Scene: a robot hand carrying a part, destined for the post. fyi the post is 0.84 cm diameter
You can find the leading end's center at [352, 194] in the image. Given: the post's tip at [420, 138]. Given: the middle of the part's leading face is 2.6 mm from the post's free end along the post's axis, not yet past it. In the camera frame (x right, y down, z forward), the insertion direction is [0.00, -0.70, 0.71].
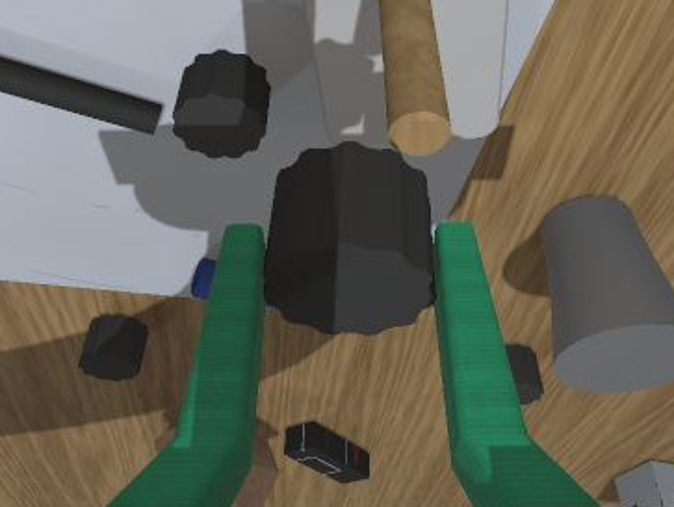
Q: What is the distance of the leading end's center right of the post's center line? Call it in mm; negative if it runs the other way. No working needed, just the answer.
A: -9.6
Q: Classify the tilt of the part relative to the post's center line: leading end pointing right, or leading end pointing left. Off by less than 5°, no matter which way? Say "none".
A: none
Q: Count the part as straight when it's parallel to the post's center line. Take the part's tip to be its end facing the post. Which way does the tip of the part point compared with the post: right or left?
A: Right
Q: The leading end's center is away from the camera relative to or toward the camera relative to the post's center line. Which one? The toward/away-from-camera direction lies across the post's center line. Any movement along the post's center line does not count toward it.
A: Away
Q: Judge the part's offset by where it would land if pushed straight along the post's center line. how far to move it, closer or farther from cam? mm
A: closer, 7.6 mm
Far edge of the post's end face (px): [420, 155]
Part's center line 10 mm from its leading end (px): [349, 256]
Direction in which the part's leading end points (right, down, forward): [0.04, -0.70, 0.71]
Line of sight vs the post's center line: 47°
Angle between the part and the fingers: 2°
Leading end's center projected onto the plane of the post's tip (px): [351, 179]
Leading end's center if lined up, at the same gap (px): [422, 153]
